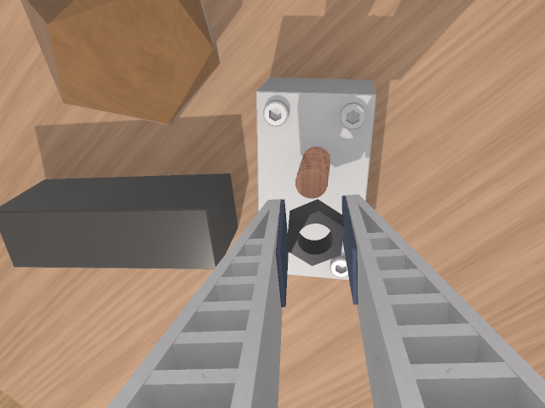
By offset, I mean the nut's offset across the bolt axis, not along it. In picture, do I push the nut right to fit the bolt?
No

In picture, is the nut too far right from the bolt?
Yes

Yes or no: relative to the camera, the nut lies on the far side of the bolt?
Yes

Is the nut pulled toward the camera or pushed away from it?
pushed

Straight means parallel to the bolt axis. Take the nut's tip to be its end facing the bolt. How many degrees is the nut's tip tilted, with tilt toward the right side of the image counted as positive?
-6°

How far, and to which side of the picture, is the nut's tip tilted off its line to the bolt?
6° to the left
